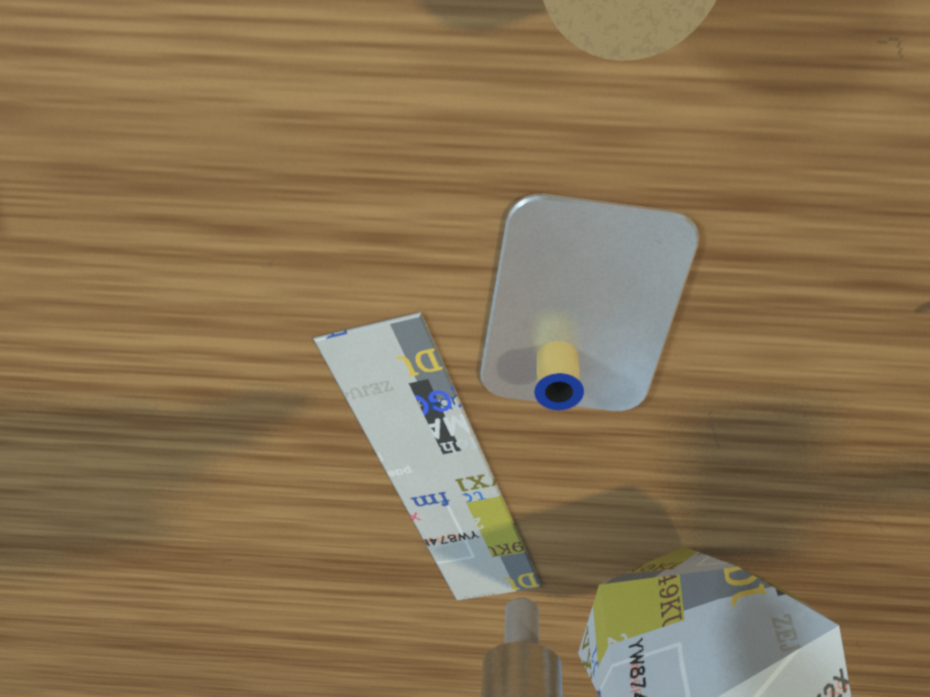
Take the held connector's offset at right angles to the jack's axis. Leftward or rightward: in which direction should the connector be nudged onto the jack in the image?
Rightward
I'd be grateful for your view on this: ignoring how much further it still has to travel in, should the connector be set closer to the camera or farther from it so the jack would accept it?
farther
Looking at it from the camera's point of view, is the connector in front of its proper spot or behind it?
front
